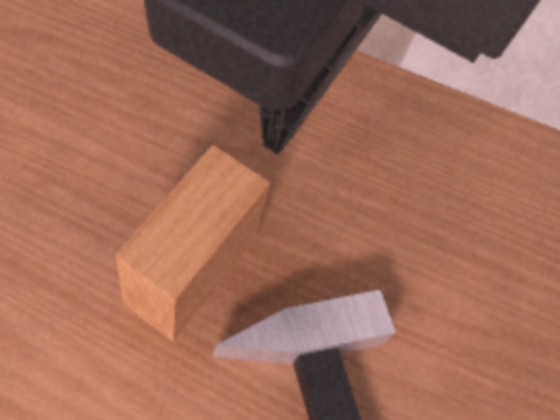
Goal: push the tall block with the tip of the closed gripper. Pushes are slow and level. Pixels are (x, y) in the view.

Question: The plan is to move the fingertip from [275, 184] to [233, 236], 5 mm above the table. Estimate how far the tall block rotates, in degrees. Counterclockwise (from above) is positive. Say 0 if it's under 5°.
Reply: 0
